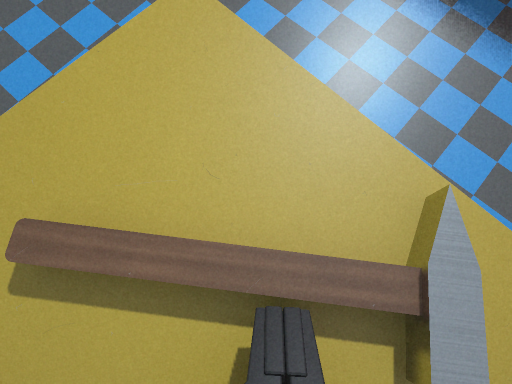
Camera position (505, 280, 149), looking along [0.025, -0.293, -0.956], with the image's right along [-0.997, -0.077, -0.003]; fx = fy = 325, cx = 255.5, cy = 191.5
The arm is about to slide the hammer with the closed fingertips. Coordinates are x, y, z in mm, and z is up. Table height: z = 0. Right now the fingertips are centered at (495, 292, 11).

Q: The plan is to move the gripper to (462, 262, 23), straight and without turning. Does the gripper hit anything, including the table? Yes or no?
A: Yes

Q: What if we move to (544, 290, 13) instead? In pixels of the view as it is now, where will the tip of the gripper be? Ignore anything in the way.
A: (156, 311)

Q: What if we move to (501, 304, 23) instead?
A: (263, 365)

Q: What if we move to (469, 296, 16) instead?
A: (350, 346)

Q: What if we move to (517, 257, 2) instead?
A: (234, 239)

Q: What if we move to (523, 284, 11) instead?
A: (211, 300)
